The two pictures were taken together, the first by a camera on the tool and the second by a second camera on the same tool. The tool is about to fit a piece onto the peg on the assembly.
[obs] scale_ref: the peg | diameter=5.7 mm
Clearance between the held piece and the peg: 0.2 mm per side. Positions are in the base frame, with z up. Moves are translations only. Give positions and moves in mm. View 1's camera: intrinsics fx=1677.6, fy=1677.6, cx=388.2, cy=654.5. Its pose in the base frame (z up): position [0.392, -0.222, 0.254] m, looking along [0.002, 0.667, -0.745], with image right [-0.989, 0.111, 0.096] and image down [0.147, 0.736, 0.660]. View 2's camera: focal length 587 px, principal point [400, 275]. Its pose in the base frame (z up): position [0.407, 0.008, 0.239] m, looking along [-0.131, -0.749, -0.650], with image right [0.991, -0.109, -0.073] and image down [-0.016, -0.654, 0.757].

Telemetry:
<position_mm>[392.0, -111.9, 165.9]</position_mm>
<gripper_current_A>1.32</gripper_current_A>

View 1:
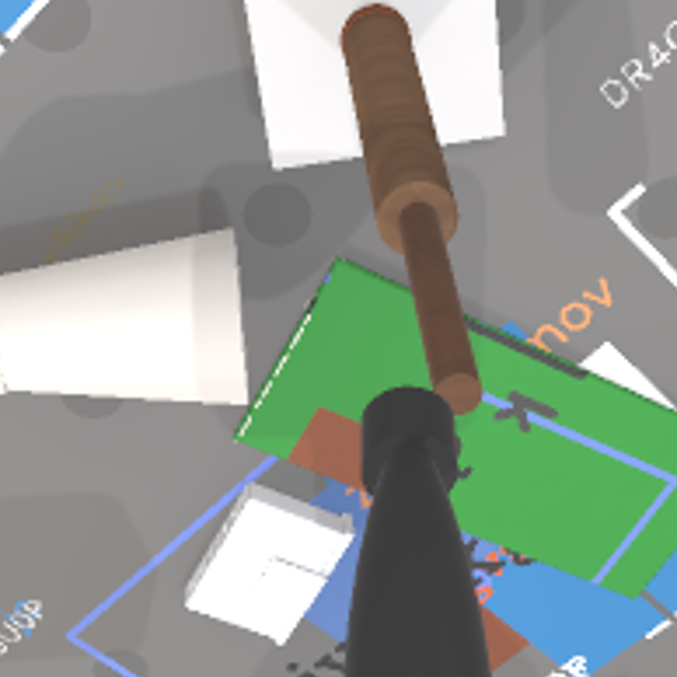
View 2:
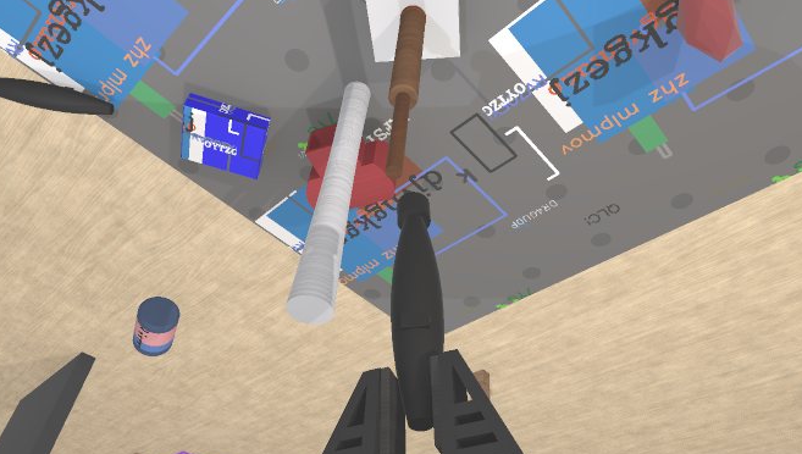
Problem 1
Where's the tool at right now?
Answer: [392.0, -111.9, 165.9]
